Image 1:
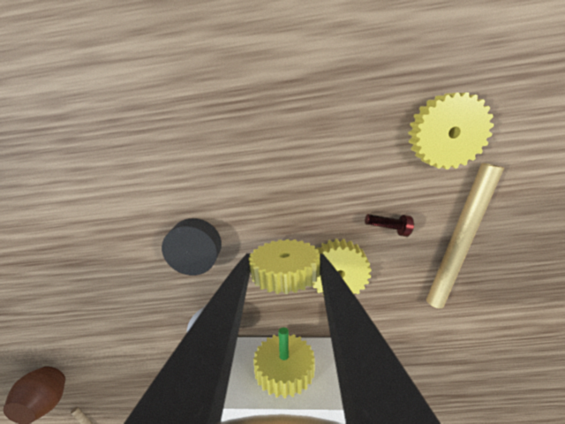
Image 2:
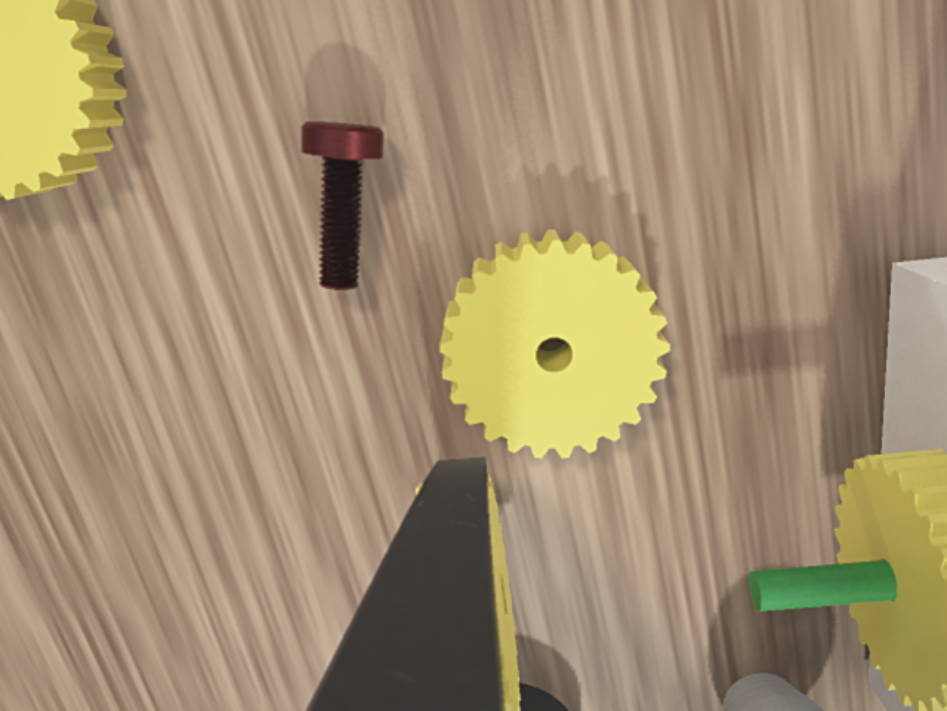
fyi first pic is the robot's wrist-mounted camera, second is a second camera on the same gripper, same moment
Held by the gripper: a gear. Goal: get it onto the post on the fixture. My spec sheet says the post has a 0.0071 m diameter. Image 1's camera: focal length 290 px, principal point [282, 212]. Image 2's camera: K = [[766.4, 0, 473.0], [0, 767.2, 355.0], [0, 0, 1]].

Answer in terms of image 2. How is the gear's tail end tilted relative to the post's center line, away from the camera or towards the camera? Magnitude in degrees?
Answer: away, 1°

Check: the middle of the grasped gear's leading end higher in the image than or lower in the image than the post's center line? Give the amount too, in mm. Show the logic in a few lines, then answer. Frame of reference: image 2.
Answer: Leading end at [503, 594], post at [755, 590]
Gap along the axis ≈ 45.8 mm
Pushed straight on, it lands at [751, 573]
Its miss has a component of 17.8 px up in the image
Scale that way ≈ 5.77 px/mm
Offset = 17.8 / 5.77 = 3.1 mm
Answer: higher, 3.1 mm

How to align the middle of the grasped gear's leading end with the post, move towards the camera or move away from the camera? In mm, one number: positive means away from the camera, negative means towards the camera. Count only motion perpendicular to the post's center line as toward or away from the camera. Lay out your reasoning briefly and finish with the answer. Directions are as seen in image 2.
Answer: Image 2: leading end at [503, 594], post at [755, 590]
Image 1: leading end at [285, 272], post at [283, 330]
Let g be the gap along the axis, d the offset away from image 2's camera, and s the offset downward in image 2
s ≈ -3.1 mm
In image 2 it looks 44.4 mm out along the axis: 0.97 g + 0.25 d = 44.4
In image 1 it looks 2.4 mm across the axis (right is positive): -0.55 d - 0.83 s = 2.4
Solving: g = 45.7 mm, d = 0.3 mm
Answer: -0.3

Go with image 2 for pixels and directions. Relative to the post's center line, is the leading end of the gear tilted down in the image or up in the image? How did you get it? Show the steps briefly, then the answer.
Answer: Leading end at [503, 594]
10 mm back along its center line: [451, 600]
If it were straight, that would be at [450, 598]
The difference has a component of 1.9 px down in the image
At about 5.58 px/mm, that's 1.9 / 5.58 = 0.3 mm
Its tail end leans asin(0.3 / 10) = 2° that way, so its leading end points up in the image
Answer: up

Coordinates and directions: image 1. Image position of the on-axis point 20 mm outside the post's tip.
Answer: [282, 307]

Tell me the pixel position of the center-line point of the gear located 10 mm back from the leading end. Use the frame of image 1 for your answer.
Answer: [284, 259]

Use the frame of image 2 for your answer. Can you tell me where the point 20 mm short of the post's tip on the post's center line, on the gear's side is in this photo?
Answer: [644, 600]

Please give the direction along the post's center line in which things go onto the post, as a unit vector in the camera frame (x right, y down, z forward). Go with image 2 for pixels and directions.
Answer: [0.99, -0.10, -0.06]

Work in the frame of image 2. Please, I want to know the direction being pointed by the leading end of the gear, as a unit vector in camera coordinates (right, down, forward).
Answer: [0.99, -0.14, -0.07]

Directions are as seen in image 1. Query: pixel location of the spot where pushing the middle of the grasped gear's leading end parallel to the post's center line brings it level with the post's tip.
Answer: [286, 328]
